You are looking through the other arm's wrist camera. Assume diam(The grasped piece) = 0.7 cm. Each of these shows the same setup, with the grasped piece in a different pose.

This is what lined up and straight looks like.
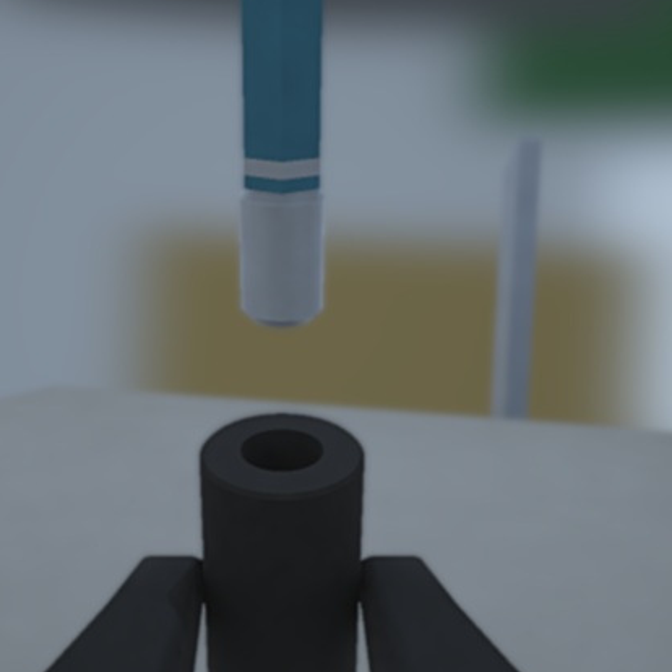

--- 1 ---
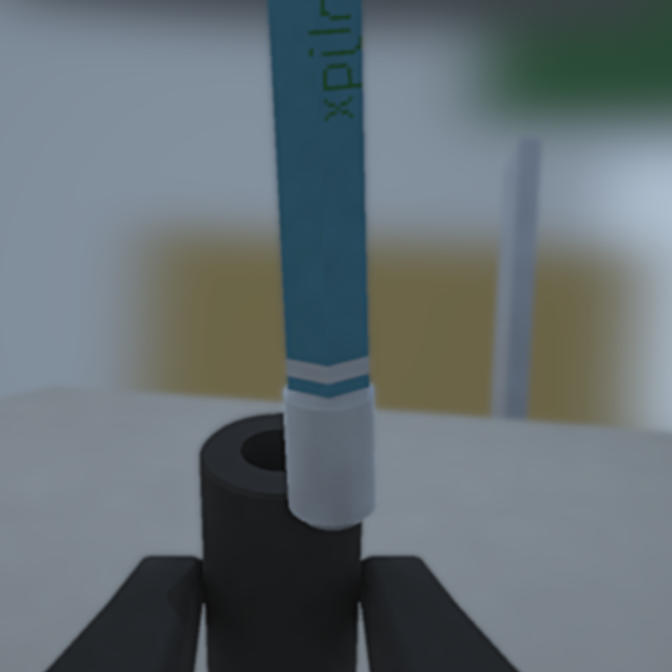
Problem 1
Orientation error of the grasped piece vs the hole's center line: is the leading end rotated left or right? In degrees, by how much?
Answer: 3° right

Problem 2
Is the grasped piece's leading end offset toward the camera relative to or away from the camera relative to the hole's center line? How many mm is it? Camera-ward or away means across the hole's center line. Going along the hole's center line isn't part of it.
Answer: 10 mm toward

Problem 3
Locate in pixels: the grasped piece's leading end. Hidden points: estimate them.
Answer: (333, 512)

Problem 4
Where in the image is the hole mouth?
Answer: (281, 449)

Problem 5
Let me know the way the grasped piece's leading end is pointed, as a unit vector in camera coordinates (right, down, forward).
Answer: [0.05, 0.95, 0.32]

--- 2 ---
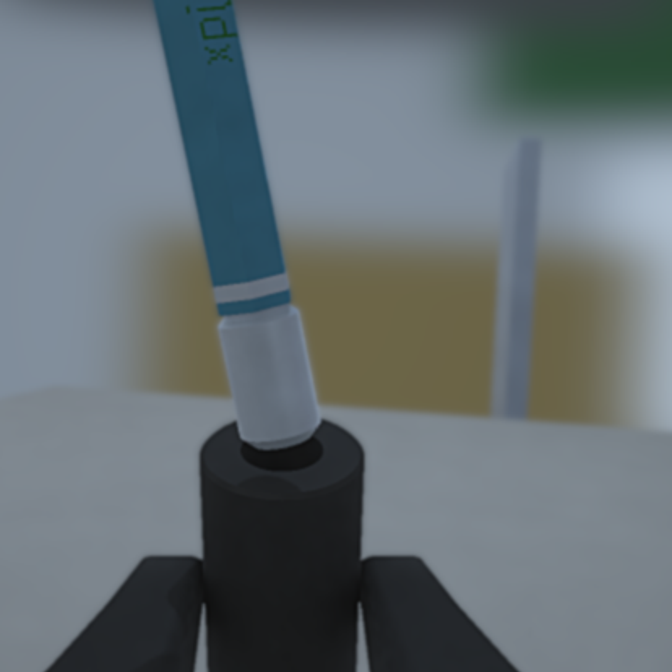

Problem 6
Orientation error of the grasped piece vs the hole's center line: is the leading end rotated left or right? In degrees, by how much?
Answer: 11° right

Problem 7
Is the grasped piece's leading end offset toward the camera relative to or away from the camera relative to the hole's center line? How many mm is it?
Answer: 4 mm toward

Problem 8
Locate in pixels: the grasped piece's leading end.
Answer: (282, 439)

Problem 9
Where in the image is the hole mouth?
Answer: (281, 449)

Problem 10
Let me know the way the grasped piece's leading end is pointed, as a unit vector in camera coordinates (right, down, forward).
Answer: [0.19, 0.97, 0.12]

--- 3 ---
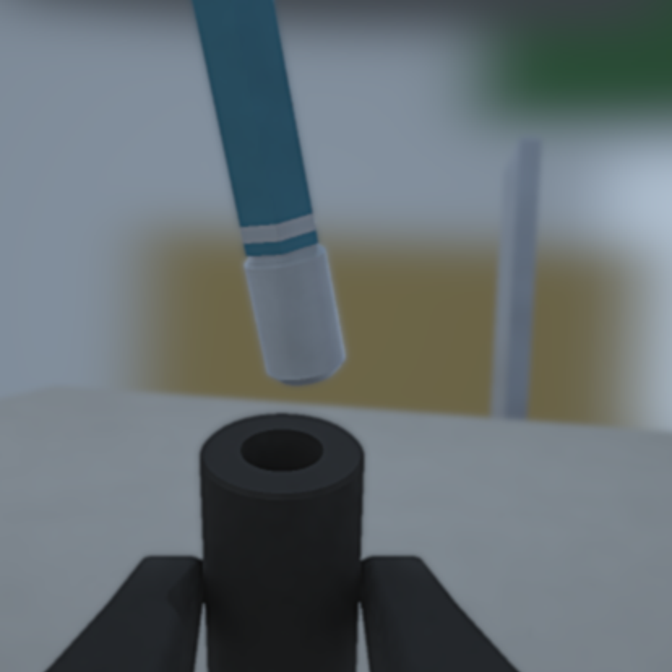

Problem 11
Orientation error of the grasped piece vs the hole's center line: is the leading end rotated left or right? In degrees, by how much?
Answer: 11° right

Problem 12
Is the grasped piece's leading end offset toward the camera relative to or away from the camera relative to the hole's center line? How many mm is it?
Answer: 1 mm toward

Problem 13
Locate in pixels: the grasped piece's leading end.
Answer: (307, 374)

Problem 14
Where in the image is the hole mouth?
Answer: (281, 449)

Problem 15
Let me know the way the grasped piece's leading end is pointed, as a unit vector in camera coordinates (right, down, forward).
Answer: [0.19, 0.94, 0.27]

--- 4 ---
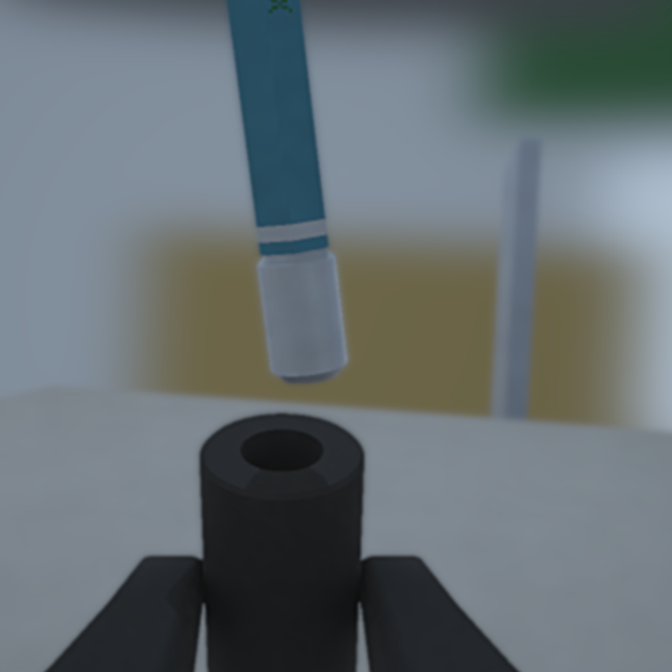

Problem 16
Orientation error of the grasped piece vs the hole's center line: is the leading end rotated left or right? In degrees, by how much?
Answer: 7° right

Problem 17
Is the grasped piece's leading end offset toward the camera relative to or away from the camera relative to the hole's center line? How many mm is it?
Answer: 2 mm away

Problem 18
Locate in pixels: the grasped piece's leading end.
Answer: (310, 376)

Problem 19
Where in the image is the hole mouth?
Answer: (281, 449)

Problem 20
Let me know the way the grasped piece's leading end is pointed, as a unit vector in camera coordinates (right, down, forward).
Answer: [0.13, 0.98, 0.16]

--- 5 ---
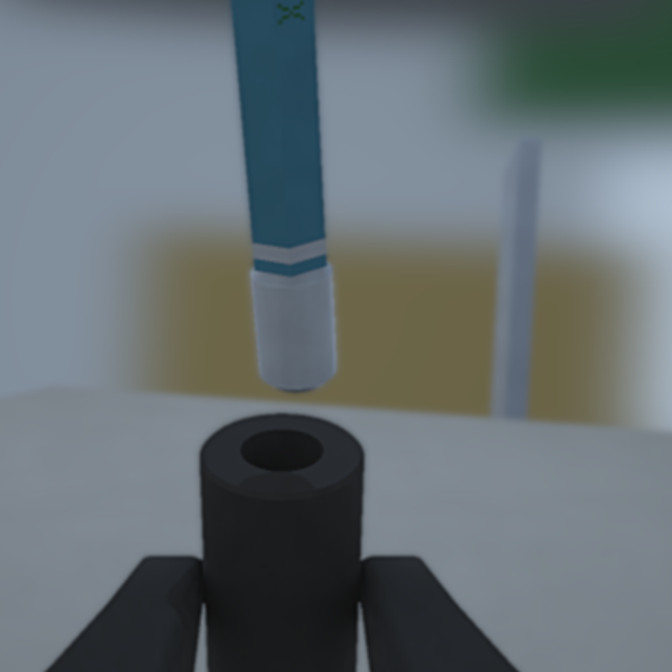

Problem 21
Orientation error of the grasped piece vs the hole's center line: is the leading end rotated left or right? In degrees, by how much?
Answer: 4° right

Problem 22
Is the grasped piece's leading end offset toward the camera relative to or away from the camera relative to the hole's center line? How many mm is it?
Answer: 1 mm away

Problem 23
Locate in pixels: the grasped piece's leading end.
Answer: (298, 378)

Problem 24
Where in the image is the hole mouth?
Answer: (281, 449)

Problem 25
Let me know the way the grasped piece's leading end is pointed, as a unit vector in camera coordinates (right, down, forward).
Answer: [0.07, 0.90, 0.43]

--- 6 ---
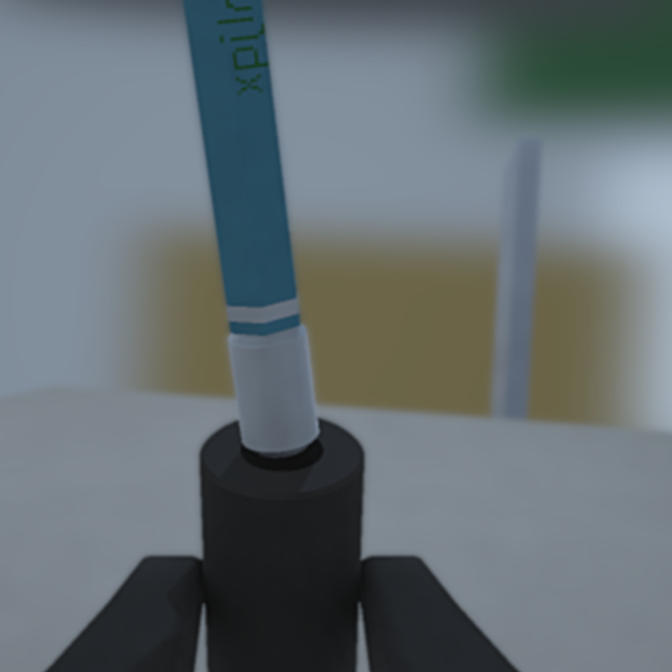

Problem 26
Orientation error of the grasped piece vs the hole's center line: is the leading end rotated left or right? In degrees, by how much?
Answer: 7° right

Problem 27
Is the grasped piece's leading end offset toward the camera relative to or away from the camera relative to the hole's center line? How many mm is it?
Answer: 0 mm

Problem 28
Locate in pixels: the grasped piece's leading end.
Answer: (281, 444)

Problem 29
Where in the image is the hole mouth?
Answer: (281, 449)

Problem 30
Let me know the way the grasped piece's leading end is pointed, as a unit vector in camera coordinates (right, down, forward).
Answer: [0.12, 0.96, 0.27]

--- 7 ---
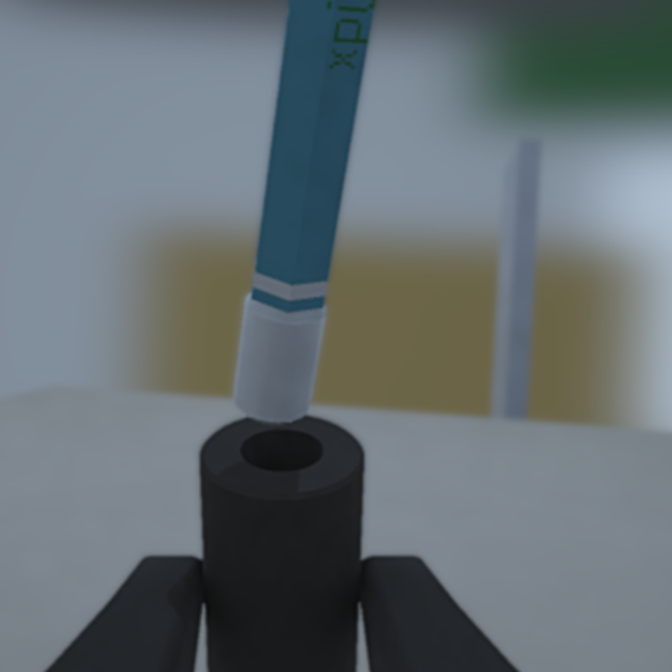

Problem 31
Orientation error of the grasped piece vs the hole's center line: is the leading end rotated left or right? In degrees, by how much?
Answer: 7° left

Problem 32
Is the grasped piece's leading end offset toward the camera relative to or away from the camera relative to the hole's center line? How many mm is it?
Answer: 1 mm away

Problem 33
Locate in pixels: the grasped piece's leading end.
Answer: (270, 409)

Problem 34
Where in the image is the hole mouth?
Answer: (281, 449)

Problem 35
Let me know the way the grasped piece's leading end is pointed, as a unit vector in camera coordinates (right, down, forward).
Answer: [-0.13, 0.89, 0.43]
